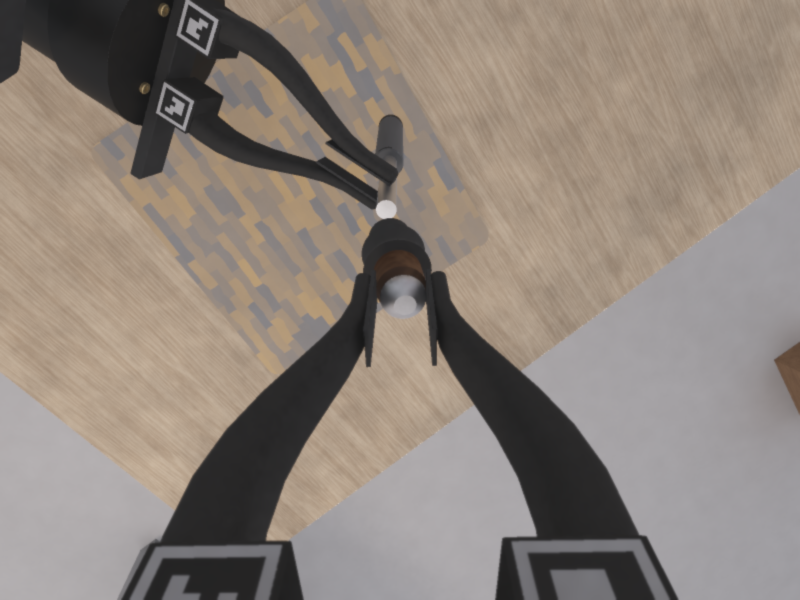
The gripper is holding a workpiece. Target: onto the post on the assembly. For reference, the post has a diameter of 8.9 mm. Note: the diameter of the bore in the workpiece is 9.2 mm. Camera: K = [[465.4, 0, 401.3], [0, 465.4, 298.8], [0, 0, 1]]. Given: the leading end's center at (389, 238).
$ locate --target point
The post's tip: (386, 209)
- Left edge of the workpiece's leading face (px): (368, 237)
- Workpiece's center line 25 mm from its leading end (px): (396, 265)
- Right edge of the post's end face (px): (396, 210)
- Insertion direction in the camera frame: [0.00, -0.57, 0.82]
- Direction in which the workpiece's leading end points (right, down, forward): [-0.11, -0.49, 0.87]
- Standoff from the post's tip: 27.3 mm
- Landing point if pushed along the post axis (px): (390, 208)
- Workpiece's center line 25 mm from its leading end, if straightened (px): (388, 272)
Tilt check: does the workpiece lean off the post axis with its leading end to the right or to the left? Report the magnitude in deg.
6 degrees left
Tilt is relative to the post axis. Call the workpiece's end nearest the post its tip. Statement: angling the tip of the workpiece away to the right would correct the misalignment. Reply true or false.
true
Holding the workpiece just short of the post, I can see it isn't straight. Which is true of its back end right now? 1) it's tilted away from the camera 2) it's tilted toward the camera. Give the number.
2
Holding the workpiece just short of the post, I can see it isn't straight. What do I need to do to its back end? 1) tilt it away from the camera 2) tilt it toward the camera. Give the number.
1
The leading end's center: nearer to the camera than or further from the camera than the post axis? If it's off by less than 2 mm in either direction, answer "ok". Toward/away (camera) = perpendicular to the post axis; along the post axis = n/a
ok
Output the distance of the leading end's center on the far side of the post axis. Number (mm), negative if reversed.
-0.5
